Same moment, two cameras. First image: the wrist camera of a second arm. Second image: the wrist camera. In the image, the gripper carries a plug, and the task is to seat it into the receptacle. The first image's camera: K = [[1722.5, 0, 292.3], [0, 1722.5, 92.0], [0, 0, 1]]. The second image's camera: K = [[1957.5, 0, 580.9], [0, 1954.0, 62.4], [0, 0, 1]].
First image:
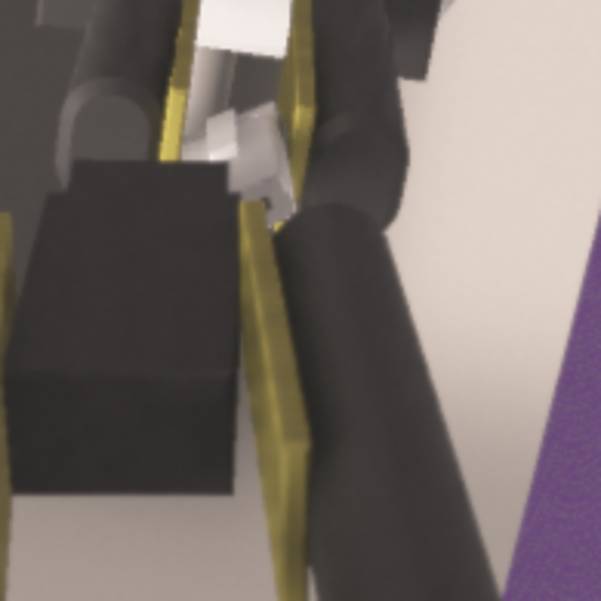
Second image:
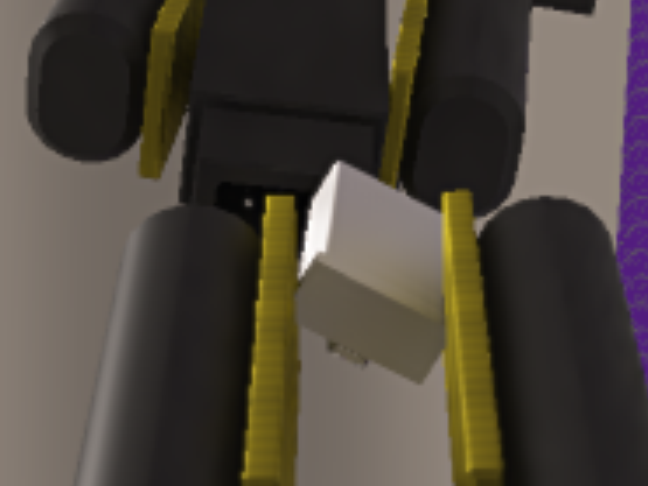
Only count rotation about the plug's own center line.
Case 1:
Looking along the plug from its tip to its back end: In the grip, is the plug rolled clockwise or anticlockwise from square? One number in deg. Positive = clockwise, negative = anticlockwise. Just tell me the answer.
-30.4
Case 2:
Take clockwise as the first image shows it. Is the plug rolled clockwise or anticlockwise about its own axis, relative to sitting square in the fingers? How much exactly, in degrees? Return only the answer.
30.4° anticlockwise
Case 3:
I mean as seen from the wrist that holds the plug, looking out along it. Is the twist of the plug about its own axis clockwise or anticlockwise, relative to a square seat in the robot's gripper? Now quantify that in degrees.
30.4° clockwise
